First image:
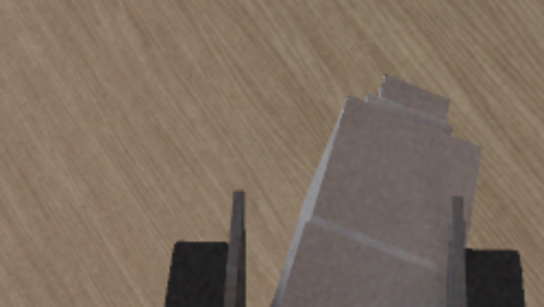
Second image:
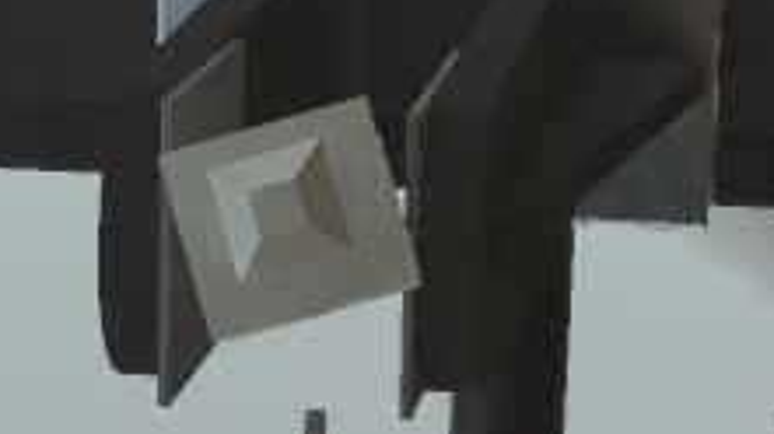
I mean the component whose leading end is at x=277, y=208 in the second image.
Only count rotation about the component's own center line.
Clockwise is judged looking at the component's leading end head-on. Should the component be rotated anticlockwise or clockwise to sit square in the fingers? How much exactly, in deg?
Clockwise, 19°
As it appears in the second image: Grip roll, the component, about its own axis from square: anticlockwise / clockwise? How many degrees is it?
Anticlockwise, 19°
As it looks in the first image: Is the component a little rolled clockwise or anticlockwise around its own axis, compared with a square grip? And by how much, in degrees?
Clockwise, 19°
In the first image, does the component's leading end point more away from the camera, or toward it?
Away
